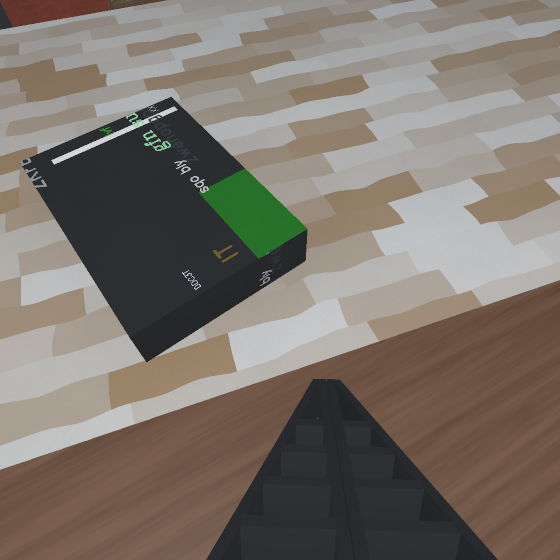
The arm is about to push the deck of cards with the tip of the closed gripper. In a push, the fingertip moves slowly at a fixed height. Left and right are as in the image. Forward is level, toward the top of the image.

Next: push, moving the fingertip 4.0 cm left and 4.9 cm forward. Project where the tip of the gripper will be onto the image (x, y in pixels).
[200, 257]

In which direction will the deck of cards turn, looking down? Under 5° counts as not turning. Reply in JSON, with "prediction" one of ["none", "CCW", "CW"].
{"prediction": "none"}
